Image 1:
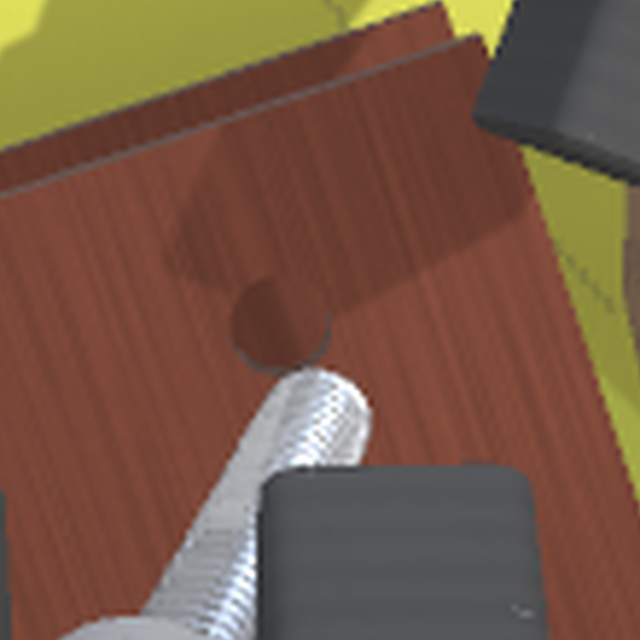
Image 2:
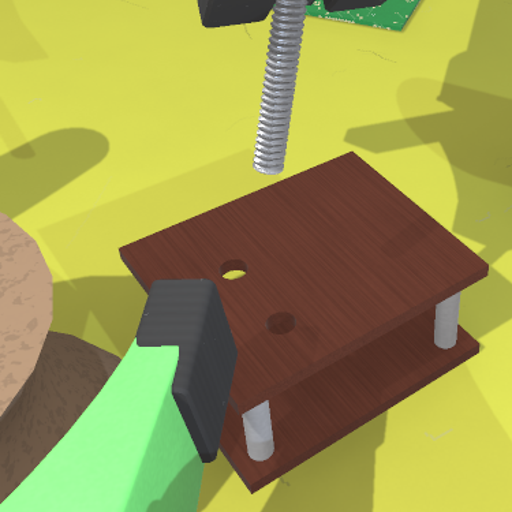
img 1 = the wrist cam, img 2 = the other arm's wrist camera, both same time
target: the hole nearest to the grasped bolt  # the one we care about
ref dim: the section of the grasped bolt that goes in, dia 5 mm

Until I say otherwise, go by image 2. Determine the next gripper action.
Swing the grasped bolt's rear end 12° left and 11° towards the camera, pivoting on its tip. Move the grasped bolt 2.0 mm away from the camera. Then push it straight in.
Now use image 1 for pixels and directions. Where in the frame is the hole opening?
(280, 326)
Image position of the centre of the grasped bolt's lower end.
(318, 419)
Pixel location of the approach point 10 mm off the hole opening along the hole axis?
(289, 357)
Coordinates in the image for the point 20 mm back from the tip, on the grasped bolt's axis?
(227, 588)
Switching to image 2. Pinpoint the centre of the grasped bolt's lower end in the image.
(267, 168)
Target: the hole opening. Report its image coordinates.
(281, 323)
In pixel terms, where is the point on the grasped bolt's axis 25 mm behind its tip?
(288, 14)
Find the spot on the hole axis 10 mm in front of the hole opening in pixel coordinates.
(277, 284)
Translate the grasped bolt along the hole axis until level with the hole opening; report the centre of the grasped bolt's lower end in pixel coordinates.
(283, 330)
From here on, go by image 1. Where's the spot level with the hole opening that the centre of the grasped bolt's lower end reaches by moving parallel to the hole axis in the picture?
(280, 289)
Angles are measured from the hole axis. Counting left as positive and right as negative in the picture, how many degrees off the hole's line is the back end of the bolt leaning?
13°
